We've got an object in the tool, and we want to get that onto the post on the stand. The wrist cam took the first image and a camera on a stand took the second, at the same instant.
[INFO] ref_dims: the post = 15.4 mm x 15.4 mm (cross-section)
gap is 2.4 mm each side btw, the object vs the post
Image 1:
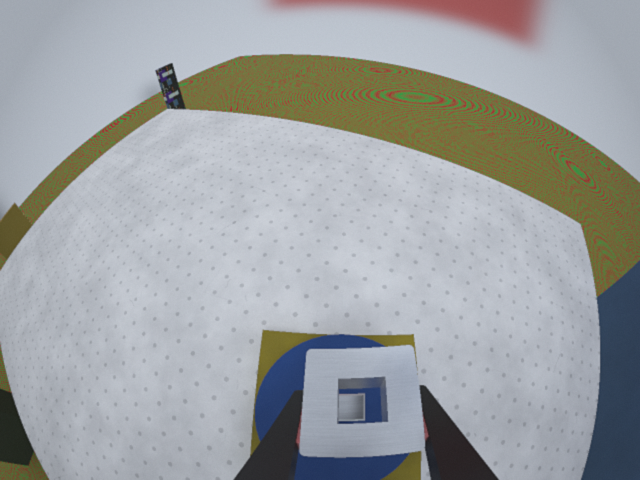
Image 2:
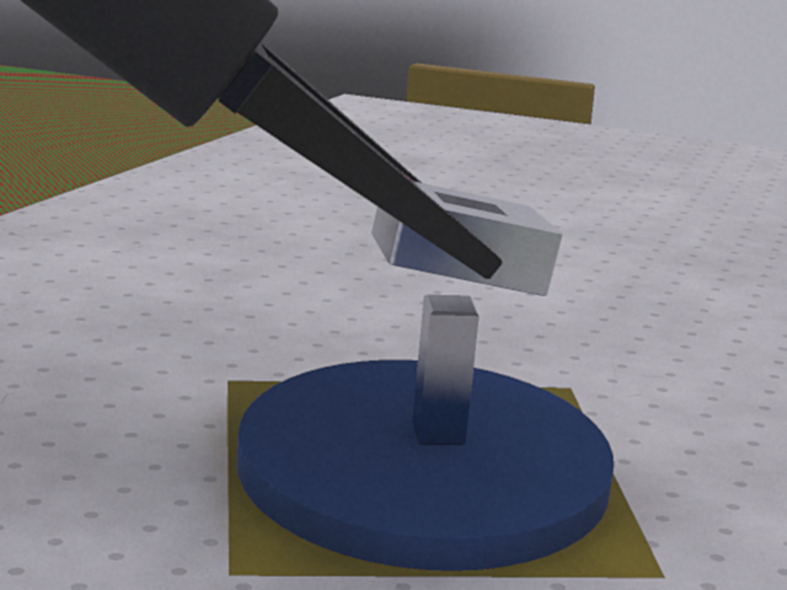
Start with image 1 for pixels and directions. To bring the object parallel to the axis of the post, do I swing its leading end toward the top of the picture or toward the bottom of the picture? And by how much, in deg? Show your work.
Leading end at [360, 407]
10 mm back along its center line: [361, 404]
If it were straight, that would be at [364, 407]
The difference has a component of 3.7 px toward the top of the picture
At about 2.12 px/mm, that's 3.7 / 2.12 = 1.7 mm
Its back end leans asin(1.7 / 10) = 10° that way, so its leading end points toward the bottom of the picture
Answer: 10° up
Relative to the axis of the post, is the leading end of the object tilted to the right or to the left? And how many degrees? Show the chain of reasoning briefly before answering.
Leading end at [360, 407]
10 mm back along its center line: [361, 404]
If it were straight, that would be at [364, 407]
The difference has a component of 3.3 px to the left
At about 2.23 px/mm, that's 3.3 / 2.23 = 1.5 mm
Its back end leans asin(1.5 / 10) = 9° that way, so its leading end points to the right
Answer: 9° right
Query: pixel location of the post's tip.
[351, 407]
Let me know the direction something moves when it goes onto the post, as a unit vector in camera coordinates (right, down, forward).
[-0.06, 0.61, 0.79]
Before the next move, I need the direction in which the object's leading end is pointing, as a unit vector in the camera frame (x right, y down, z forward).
[0.09, 0.74, 0.67]
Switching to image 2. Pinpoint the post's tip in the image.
[451, 303]
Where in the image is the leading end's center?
[455, 263]
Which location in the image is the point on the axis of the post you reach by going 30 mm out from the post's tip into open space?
[460, 212]
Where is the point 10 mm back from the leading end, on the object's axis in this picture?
[463, 232]
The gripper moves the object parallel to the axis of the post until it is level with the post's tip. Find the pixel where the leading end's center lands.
[451, 305]
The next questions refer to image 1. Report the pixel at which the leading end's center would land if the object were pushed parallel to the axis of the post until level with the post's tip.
[354, 407]
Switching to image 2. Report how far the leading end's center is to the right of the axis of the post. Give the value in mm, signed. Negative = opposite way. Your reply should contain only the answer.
0.1
